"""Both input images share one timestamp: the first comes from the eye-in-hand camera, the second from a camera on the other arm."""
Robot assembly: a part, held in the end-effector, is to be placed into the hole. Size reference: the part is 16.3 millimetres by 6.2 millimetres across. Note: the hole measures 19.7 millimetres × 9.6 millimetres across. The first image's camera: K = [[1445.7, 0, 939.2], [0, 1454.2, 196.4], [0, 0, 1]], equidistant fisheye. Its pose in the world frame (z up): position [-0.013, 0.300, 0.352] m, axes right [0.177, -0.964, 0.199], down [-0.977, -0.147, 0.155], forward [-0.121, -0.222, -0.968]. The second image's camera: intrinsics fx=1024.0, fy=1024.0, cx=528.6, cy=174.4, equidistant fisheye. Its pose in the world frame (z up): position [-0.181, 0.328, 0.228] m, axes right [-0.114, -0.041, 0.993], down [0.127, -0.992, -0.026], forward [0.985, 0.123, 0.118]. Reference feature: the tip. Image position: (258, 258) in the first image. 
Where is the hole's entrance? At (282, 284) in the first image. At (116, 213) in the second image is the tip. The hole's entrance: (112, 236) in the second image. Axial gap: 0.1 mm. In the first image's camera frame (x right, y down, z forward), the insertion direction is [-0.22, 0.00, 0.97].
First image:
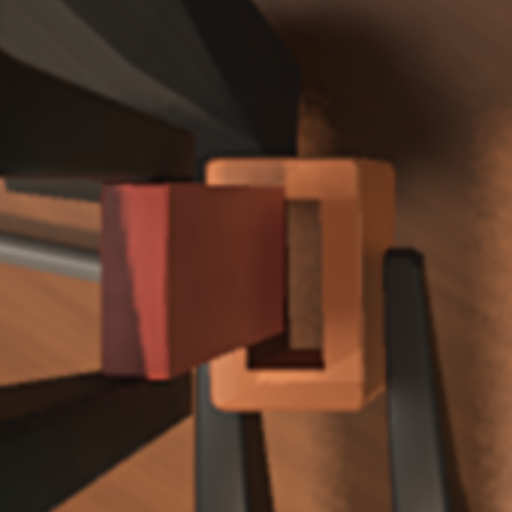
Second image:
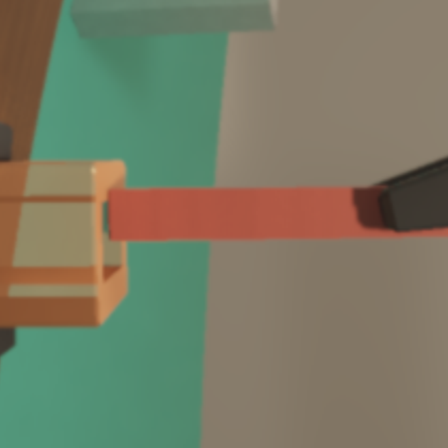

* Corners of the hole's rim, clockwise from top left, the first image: (242, 198), (321, 197), (324, 371), (245, 370)
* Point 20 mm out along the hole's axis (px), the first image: (239, 296)
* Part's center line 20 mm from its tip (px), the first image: (212, 266)
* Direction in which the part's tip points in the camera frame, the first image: [-0.22, 0.00, 0.97]
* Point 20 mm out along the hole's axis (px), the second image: (267, 235)
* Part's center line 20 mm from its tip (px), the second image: (268, 211)
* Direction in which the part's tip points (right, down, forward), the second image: [-0.96, 0.01, -0.27]
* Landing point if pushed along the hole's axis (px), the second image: (115, 213)
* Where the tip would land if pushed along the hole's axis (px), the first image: (259, 258)
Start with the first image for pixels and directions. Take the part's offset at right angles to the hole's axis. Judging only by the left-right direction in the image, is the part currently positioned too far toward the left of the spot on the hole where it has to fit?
Yes
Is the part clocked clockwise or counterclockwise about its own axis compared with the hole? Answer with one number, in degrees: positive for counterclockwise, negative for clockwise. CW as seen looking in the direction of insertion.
-1.6
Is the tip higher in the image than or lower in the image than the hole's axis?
Higher
